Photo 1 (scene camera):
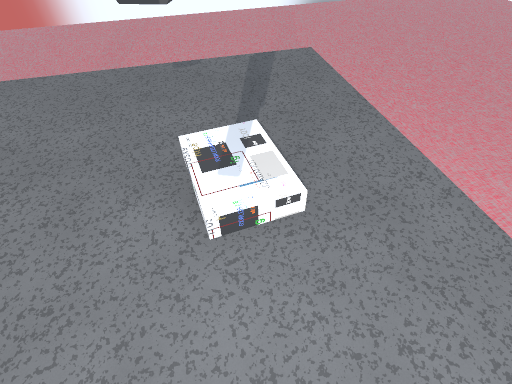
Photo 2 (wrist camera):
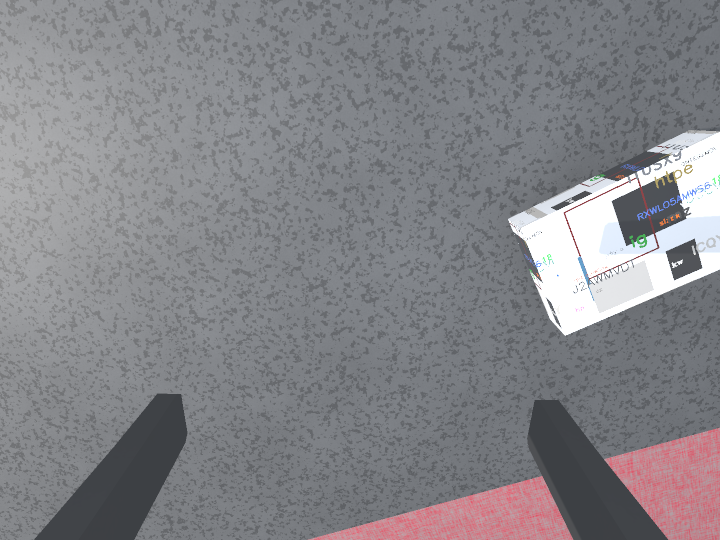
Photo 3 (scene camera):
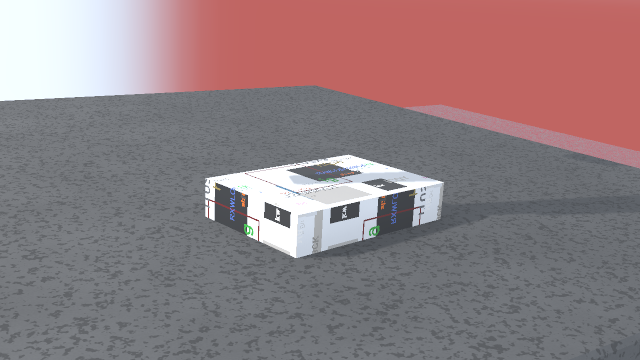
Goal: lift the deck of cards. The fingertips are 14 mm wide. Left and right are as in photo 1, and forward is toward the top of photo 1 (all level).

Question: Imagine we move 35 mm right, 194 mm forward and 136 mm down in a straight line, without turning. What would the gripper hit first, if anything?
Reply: The deck of cards
